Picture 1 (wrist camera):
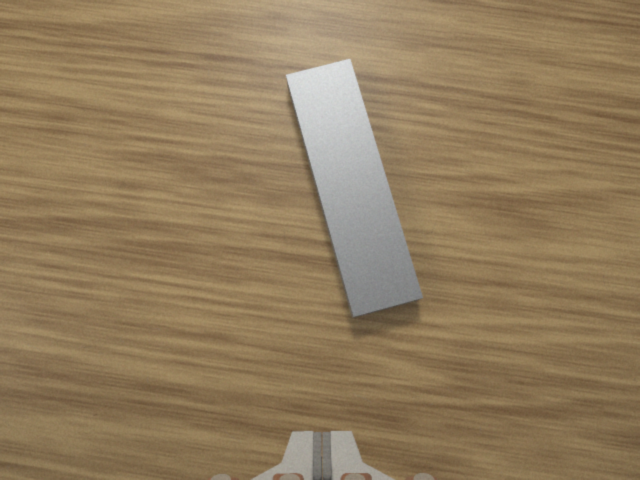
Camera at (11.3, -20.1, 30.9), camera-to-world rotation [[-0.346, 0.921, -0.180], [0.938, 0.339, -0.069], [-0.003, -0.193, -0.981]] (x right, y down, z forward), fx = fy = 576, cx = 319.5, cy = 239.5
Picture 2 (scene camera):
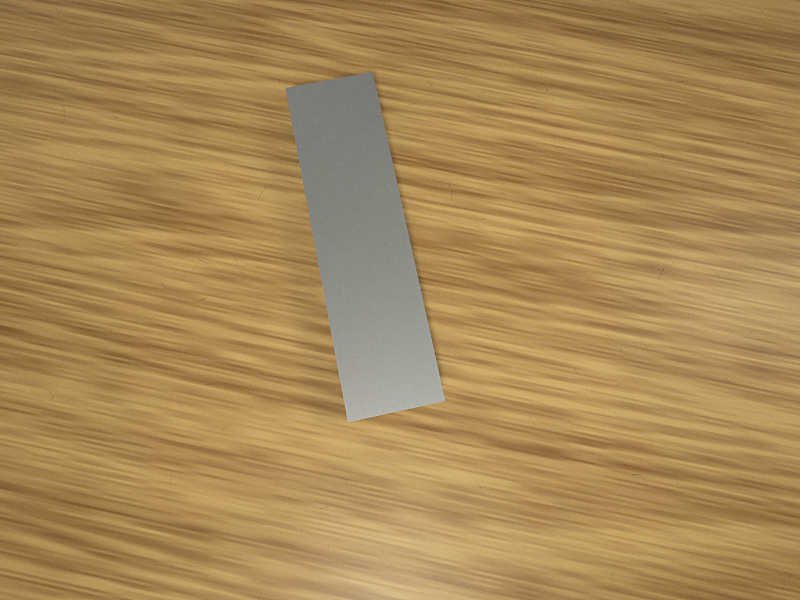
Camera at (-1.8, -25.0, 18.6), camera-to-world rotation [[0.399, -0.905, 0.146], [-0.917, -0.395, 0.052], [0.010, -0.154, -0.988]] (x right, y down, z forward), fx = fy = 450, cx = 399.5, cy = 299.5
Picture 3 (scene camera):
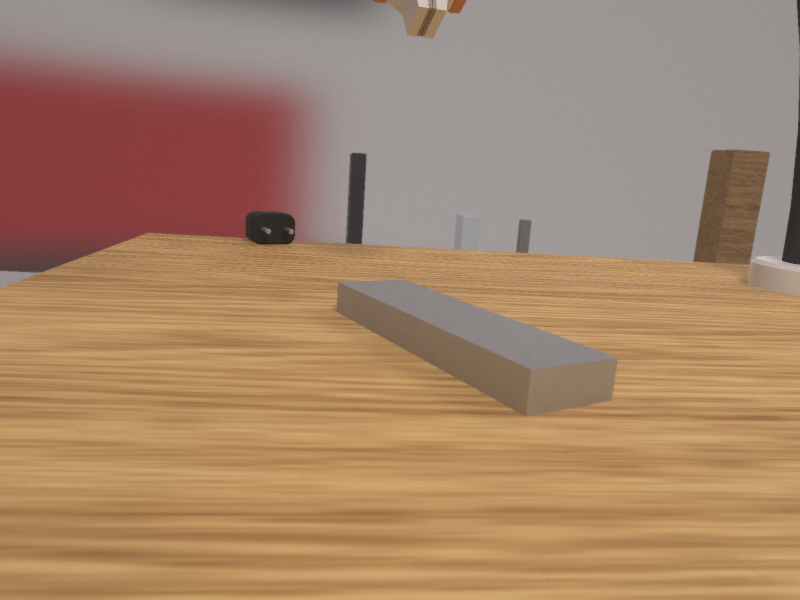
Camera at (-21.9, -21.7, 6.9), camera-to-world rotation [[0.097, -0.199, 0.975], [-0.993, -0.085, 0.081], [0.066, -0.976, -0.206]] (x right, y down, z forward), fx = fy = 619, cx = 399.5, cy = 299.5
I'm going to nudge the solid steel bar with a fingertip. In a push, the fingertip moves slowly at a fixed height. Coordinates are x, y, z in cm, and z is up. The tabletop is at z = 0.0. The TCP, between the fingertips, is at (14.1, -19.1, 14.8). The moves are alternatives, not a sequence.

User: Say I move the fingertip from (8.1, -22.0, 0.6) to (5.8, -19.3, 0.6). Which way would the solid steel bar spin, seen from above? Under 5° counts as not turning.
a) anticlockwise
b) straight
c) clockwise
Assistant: a

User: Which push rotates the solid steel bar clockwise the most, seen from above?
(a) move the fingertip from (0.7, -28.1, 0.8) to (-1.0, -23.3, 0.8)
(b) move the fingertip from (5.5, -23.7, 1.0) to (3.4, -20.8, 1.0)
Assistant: (a)

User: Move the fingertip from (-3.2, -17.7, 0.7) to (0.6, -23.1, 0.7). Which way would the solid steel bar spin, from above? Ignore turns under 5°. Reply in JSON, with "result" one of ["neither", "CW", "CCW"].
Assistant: {"result": "CCW"}

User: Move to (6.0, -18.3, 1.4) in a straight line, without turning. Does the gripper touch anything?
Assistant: Yes

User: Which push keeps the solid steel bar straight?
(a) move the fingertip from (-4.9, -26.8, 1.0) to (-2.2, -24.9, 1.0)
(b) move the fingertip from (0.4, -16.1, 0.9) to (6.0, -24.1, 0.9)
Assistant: (a)

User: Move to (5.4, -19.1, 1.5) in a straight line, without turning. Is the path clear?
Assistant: No.

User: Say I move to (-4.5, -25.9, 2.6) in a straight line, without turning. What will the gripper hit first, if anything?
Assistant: Nothing

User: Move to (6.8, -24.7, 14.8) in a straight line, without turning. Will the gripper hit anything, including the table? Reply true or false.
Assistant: false

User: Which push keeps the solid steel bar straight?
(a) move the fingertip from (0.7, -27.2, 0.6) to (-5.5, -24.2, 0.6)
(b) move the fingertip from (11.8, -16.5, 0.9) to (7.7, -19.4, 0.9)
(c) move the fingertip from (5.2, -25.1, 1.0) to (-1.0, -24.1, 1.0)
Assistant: (b)
